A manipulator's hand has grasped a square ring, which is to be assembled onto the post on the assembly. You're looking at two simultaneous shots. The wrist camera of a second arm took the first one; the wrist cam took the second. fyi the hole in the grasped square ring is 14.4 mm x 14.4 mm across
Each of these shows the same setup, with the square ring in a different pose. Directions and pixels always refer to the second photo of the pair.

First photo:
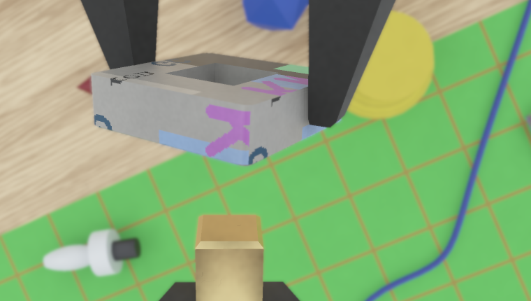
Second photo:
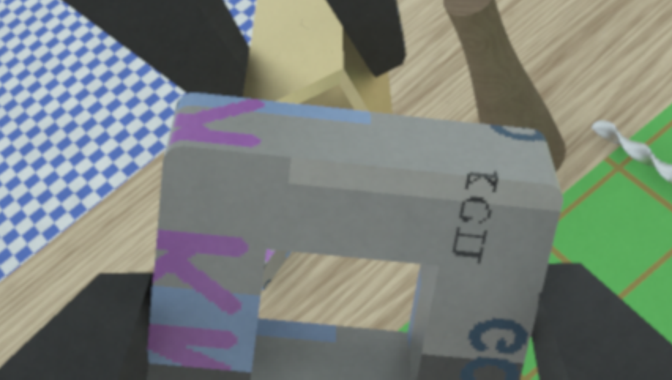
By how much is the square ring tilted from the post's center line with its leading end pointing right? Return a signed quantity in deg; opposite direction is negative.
0

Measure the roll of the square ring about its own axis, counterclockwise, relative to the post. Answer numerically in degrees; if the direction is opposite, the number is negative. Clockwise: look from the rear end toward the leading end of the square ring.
-36

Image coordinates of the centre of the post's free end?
(319, 143)

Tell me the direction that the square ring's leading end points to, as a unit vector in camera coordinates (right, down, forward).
[-0.03, -0.42, 0.91]

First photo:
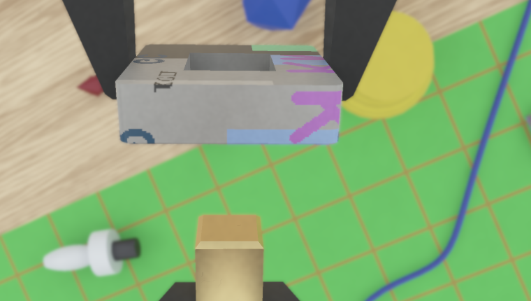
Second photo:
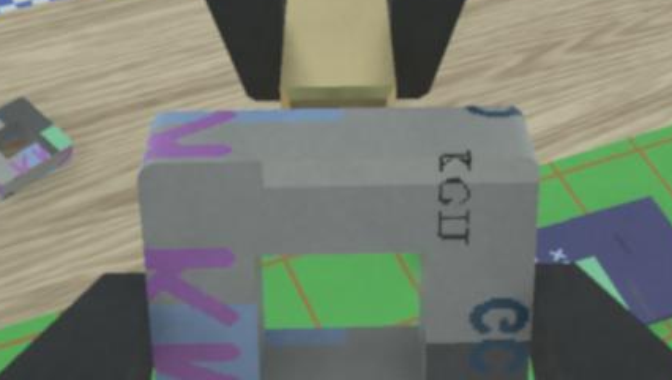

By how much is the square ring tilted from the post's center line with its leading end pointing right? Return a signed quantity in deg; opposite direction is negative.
0

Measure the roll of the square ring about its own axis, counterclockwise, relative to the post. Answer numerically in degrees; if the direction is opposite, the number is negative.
0

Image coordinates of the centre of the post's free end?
(339, 141)

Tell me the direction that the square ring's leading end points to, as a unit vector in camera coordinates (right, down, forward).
[-0.03, -0.39, 0.92]

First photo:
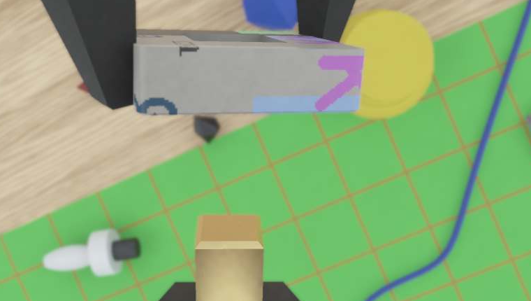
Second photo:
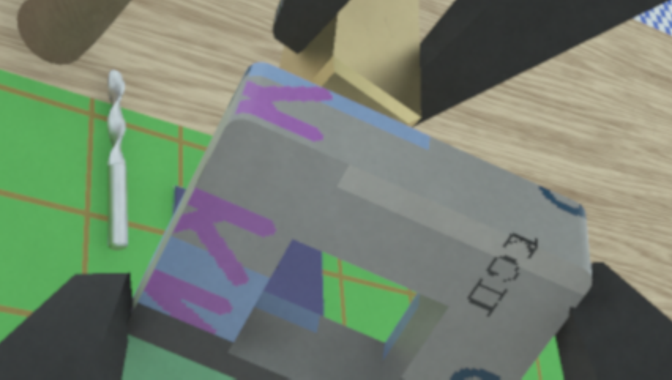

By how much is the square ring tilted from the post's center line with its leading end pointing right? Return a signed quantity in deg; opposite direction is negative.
4

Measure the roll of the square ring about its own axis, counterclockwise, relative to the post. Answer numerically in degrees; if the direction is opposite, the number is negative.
13

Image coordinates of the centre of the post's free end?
(343, 129)

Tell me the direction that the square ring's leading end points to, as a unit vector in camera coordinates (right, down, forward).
[0.10, -0.47, 0.88]
